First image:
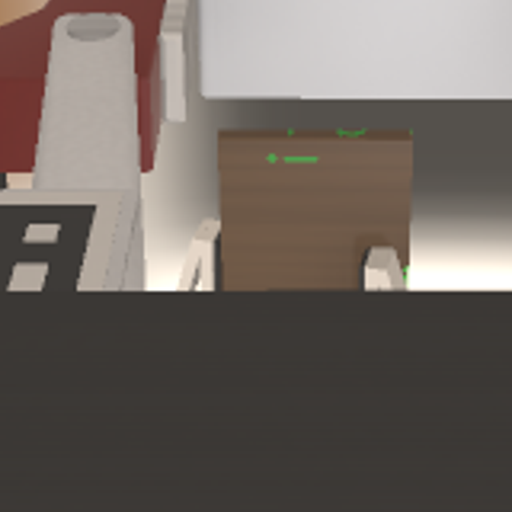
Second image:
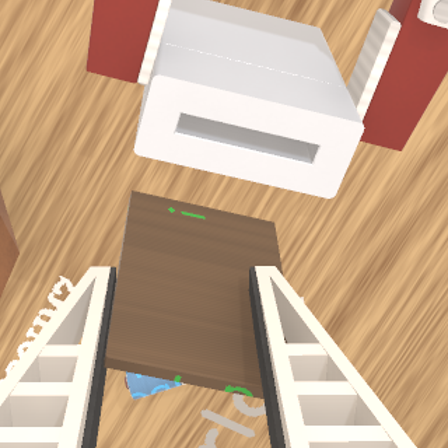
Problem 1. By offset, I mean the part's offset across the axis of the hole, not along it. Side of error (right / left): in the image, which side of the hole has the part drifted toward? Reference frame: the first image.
Left

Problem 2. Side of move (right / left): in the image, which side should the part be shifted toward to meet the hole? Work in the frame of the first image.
Right

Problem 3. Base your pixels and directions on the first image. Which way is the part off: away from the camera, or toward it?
away

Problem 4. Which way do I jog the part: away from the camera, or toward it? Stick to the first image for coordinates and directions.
toward
